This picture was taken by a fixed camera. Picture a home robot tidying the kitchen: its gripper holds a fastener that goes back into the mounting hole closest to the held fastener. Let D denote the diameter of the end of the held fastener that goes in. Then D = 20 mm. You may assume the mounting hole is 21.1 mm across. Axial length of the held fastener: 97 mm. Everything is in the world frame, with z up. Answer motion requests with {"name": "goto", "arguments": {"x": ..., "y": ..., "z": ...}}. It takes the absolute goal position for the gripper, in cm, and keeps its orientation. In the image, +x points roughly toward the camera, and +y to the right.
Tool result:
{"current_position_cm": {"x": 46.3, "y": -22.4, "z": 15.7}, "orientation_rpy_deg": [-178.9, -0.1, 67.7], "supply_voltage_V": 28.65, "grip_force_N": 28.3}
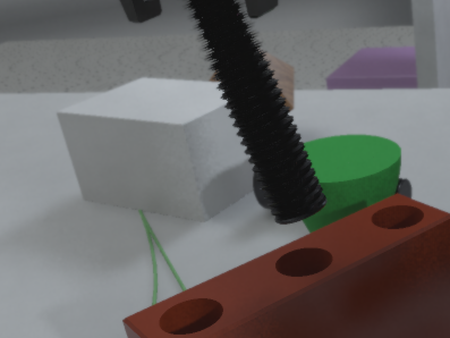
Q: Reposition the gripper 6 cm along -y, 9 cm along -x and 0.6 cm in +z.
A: {"name": "goto", "arguments": {"x": 37.3, "y": -28.4, "z": 16.3}}
